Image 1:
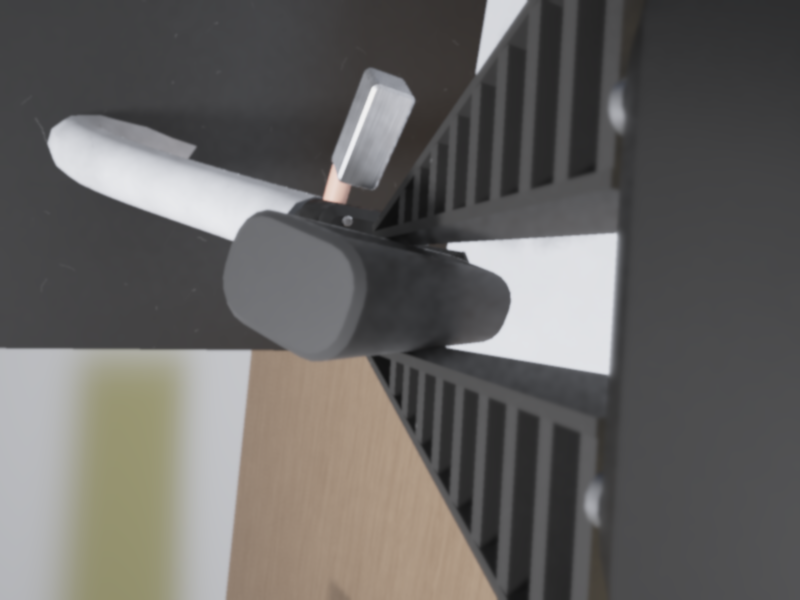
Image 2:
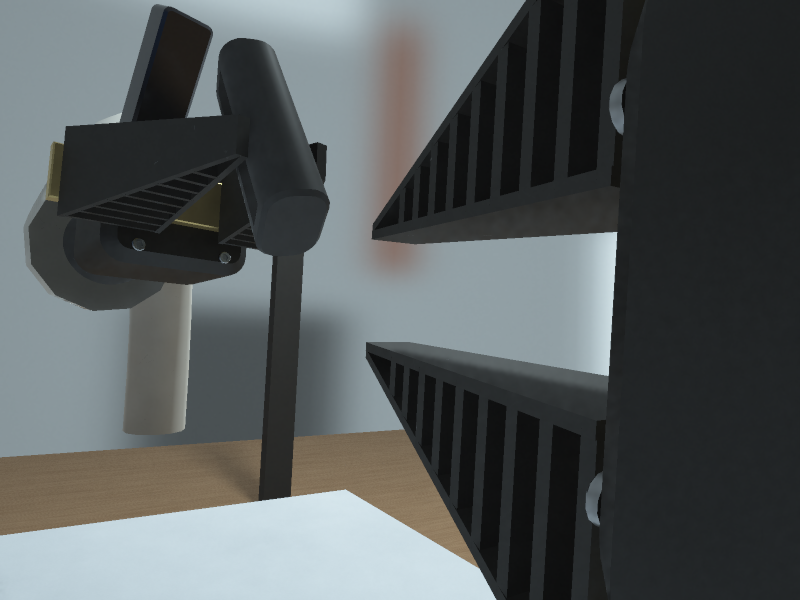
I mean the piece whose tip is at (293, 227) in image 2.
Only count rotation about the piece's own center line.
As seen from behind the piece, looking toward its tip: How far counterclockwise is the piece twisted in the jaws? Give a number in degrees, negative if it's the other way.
-19
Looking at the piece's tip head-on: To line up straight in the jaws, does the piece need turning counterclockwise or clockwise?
Clockwise
